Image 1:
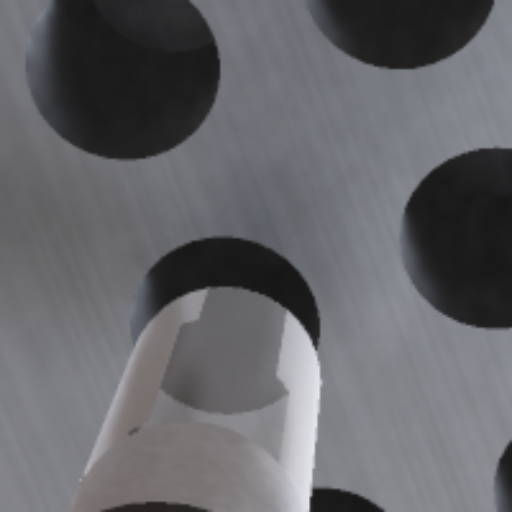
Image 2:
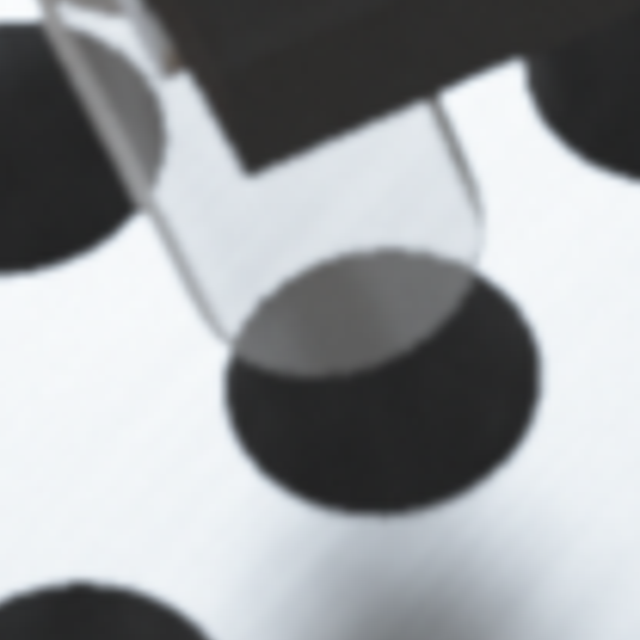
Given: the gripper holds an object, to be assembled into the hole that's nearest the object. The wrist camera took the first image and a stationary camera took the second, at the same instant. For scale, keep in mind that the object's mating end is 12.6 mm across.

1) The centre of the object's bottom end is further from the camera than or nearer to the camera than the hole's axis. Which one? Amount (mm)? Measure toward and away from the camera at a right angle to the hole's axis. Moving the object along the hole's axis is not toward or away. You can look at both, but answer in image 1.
0.7 mm nearer
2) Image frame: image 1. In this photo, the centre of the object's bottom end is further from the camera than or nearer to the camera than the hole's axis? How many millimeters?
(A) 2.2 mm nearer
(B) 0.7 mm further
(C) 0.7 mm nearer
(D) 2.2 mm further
C
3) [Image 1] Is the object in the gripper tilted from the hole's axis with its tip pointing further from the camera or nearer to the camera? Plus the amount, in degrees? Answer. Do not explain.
9° further
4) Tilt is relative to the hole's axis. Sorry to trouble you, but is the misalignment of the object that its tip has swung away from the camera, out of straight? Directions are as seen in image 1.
Yes
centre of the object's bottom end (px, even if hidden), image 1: [225, 377]
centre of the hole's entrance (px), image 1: [224, 326]
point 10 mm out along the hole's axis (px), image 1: [208, 393]
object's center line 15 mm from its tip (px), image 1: [205, 458]
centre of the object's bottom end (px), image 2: [338, 250]
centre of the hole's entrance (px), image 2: [383, 381]
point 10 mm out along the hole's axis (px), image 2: [359, 242]
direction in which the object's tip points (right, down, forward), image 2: [0.14, 0.39, 0.91]
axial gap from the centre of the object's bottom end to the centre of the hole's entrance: 8.7 mm
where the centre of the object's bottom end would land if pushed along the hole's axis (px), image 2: [359, 371]
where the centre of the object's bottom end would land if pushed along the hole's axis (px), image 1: [238, 319]
